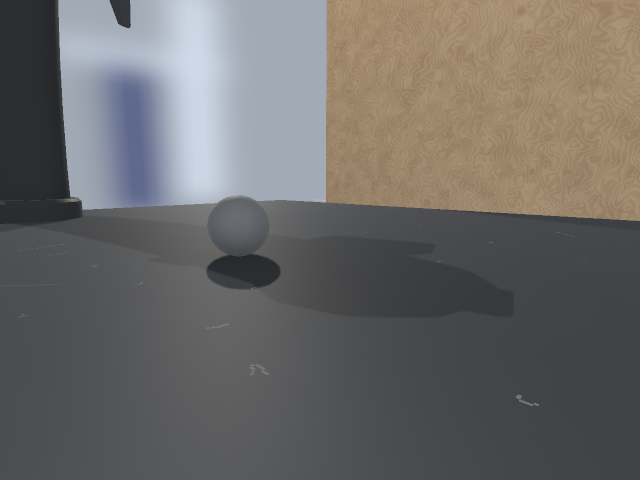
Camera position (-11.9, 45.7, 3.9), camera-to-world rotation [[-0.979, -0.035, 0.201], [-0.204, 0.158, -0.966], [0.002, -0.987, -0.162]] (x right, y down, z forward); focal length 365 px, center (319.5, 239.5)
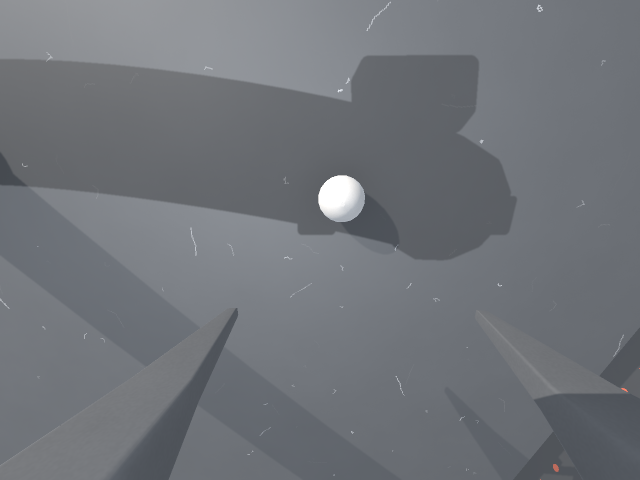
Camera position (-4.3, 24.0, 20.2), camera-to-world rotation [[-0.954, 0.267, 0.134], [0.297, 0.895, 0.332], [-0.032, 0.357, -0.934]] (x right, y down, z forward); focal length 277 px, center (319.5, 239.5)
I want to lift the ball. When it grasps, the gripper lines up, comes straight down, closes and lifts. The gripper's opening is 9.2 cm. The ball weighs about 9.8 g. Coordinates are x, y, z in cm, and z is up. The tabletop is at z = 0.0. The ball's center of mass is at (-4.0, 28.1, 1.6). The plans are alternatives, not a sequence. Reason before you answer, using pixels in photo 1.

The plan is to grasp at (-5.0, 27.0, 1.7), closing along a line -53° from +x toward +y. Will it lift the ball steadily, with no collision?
Open fingertips: (244, 213) and (296, 231)
Their height above the table: 1.7 cm
Way in: clear.
The fingers overlap it by 0.8 cm from their tips.
They only catch its edge, so the first finger pushes it aside.
Answer: No.

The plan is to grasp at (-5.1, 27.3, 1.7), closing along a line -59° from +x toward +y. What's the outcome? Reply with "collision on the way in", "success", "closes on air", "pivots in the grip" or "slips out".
Open fingertips: (251, 213) and (287, 233)
Their height above the table: 1.7 cm
Way in: clear.
The fingers overlap it by 0.9 cm from their tips.
They meet a corner or a slope.
That's too steep for friction to hold.
Answer: slips out

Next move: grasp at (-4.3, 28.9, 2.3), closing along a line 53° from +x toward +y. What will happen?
Open fingertips: (139, 219) and (311, 208)
Their height above the table: 2.3 cm
Way in: clear.
The fingers overlap it by 0.8 cm from their tips.
They meet a corner or a slope.
That's too steep for friction to hold.
Answer: It slips out of the fingers as they lift.

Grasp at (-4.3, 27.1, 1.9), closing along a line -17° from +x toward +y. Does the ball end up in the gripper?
Open fingertips: (192, 213) and (328, 222)
Their height above the table: 1.9 cm
Way in: clear.
The fingers overlap it by 1.0 cm from their tips.
They meet a corner or a slope.
That's too steep for friction to hold.
Answer: No.

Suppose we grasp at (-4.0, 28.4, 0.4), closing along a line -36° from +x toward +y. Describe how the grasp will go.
Open fingertips: (200, 237) and (293, 263)
Their height above the table: 0.4 cm
Way in: clear.
The fingers overlap it by 2.7 cm from their tips.
Width at the pads: 3.0 cm
Once gripped, the pads press on it head-on.
Weight: about 9.8 g
Center of mass: (239, 225), 0.1 cm horizontally from the middle of where it's gripped
The pads can hold that.
Answer: It's held firmly, and lifts cleanly.
